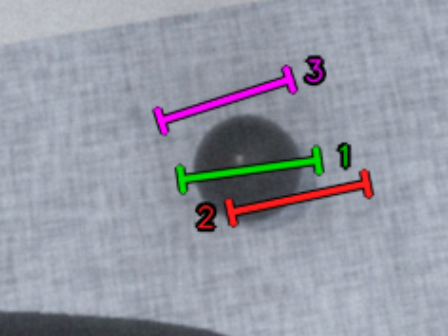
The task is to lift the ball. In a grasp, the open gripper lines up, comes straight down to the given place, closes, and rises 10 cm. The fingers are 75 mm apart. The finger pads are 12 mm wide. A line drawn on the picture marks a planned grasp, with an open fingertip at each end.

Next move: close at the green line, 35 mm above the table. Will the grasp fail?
No
